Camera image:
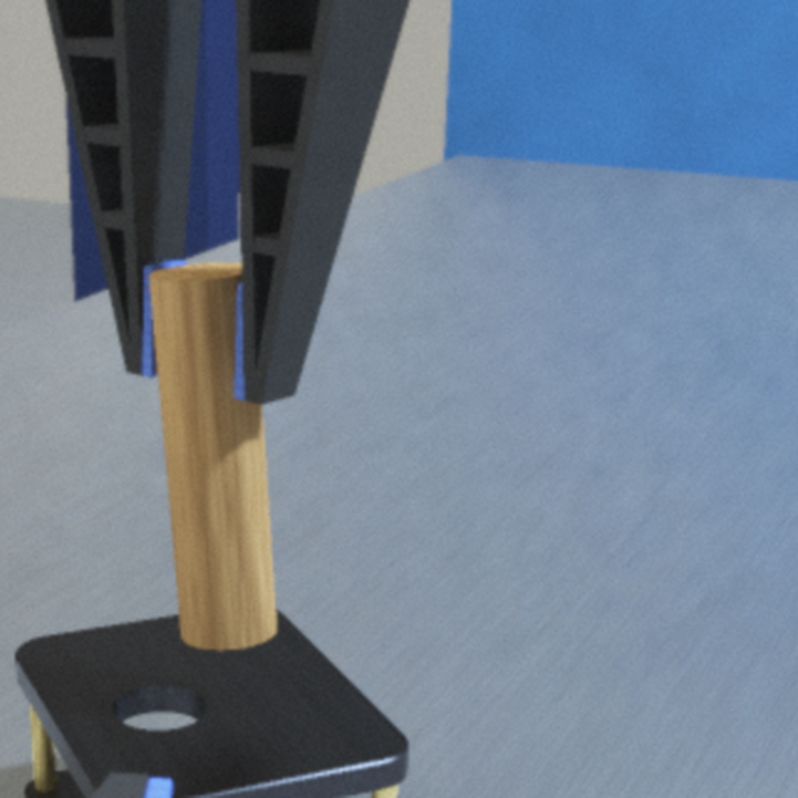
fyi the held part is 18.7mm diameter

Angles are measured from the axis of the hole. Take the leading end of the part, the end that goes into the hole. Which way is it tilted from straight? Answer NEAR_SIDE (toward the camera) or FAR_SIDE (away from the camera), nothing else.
NEAR_SIDE
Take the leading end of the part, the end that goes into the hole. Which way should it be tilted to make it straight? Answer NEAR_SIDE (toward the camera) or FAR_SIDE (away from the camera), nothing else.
FAR_SIDE
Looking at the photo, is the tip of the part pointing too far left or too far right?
It's pointing too far right.
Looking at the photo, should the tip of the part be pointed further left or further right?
It should be pointed further left.
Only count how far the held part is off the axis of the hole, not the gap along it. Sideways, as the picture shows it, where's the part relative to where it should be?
Too far right
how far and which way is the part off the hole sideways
13.8 mm right
